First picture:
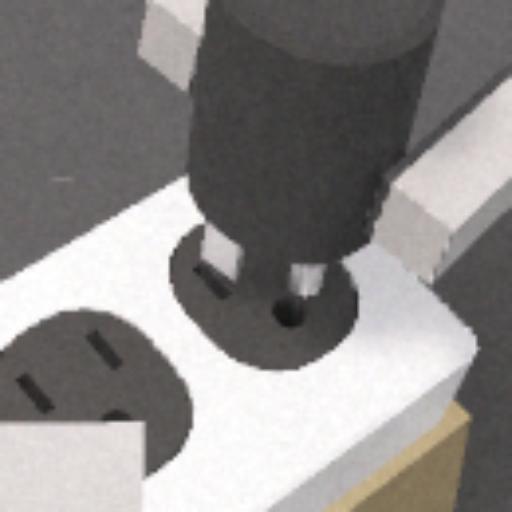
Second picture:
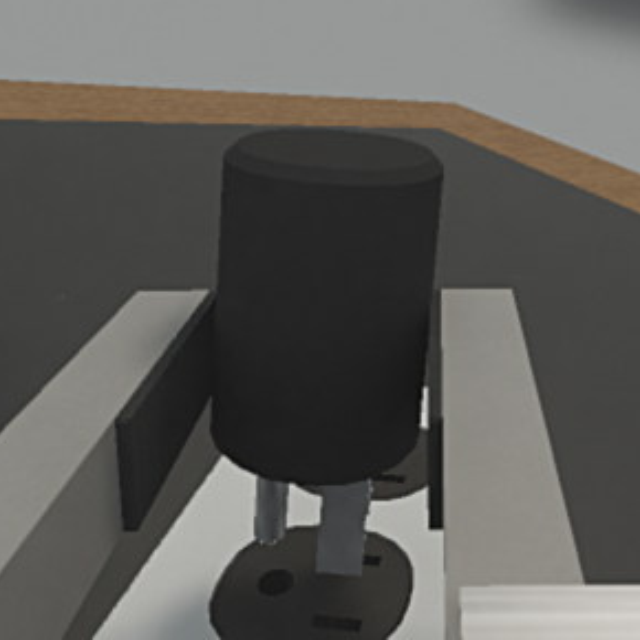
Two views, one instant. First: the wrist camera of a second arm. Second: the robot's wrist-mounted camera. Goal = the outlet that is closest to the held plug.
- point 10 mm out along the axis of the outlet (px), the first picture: (276, 248)
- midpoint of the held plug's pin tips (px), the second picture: (309, 538)

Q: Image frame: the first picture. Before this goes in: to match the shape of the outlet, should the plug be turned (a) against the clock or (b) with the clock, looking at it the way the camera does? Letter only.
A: b

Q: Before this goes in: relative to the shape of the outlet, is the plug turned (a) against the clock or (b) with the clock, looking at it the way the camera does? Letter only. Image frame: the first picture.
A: a
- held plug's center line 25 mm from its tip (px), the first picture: (294, 152)
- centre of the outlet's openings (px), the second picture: (314, 586)

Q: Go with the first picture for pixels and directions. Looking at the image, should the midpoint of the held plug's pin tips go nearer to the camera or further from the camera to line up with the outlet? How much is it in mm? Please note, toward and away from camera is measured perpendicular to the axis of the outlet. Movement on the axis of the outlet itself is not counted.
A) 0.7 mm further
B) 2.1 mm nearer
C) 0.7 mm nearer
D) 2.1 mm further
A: A
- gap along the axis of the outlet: 7.4 mm
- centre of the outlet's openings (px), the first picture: (264, 285)

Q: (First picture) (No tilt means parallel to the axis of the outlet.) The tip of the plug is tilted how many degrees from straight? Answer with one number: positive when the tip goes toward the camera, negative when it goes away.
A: +3°

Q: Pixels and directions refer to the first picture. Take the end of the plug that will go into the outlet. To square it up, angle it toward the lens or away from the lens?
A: Away from the lens
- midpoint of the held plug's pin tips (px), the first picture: (273, 263)
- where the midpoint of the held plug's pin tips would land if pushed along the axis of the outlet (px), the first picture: (264, 289)
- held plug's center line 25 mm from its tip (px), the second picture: (320, 379)
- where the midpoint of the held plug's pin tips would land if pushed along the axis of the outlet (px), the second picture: (310, 583)
